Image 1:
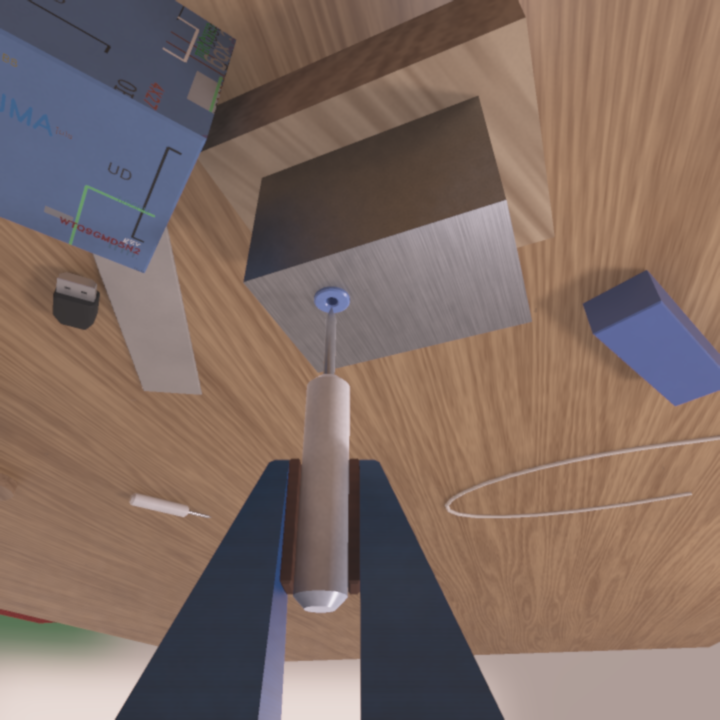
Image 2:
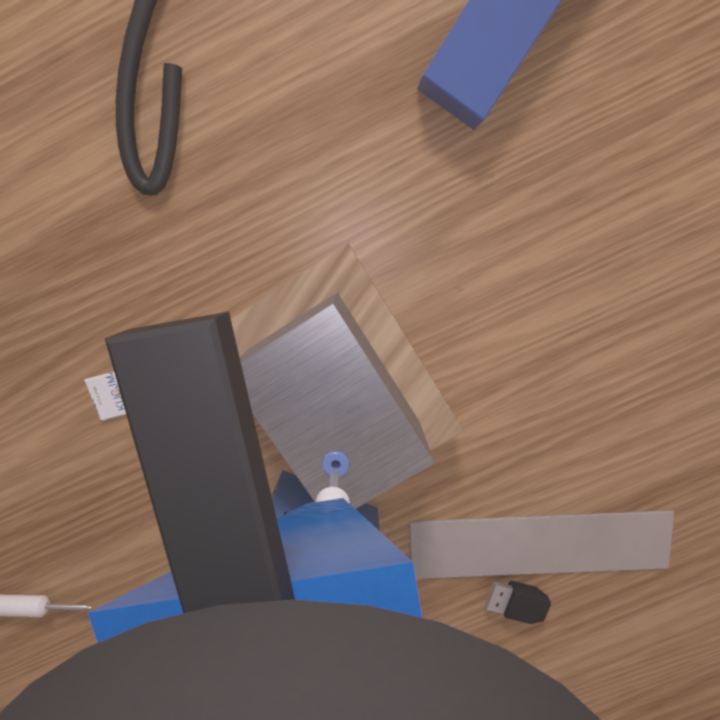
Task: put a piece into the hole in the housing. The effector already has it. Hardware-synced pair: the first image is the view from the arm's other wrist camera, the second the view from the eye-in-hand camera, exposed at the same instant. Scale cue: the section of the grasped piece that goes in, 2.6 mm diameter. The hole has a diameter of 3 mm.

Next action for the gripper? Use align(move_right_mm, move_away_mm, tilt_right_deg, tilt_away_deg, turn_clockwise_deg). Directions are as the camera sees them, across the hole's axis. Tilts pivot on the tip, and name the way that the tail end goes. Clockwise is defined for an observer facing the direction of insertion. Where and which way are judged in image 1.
align(0.0, 0.0, 0, 0, 0)
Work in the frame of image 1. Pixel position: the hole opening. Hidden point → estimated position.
[331, 302]
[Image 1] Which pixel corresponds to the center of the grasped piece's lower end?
[331, 307]
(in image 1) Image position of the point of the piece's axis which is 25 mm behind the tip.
[328, 394]
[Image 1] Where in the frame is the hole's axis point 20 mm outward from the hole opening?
[329, 368]
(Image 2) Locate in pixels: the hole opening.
[335, 465]
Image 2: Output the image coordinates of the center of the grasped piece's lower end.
[335, 467]
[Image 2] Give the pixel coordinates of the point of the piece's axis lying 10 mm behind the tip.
[334, 481]
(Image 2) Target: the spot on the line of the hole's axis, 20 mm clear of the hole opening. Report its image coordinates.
[333, 493]
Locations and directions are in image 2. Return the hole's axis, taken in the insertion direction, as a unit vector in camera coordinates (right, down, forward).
[0.00, -0.22, 0.98]
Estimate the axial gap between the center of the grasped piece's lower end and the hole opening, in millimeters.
1.8 mm
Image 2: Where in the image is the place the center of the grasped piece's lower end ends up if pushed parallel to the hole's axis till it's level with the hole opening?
[335, 465]
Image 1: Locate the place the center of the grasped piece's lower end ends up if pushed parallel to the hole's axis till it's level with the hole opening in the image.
[331, 302]
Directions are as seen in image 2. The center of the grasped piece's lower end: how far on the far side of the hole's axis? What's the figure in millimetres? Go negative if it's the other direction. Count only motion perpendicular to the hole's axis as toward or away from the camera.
0.0
